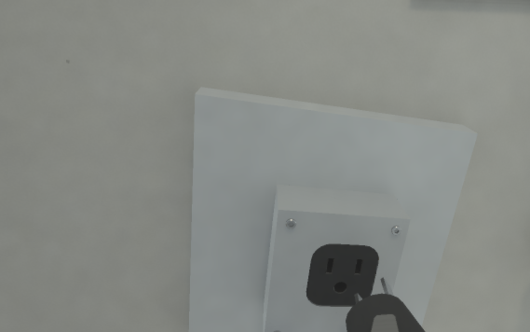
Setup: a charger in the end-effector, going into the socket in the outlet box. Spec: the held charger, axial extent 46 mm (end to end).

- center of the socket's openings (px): (342, 276)
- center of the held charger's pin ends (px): (378, 298)
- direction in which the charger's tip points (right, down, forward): [-0.15, -0.42, 0.90]
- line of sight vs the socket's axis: 36°
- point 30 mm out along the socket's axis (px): (356, 323)
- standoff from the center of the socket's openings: 12.2 mm
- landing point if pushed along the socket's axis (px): (372, 281)

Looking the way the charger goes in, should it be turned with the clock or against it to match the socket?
With it

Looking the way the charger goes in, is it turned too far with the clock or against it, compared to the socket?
Against it

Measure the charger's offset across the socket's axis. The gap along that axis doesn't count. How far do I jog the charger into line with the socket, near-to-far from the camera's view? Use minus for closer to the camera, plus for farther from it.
-7.7 mm

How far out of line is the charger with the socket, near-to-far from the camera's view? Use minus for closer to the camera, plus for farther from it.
+7.7 mm
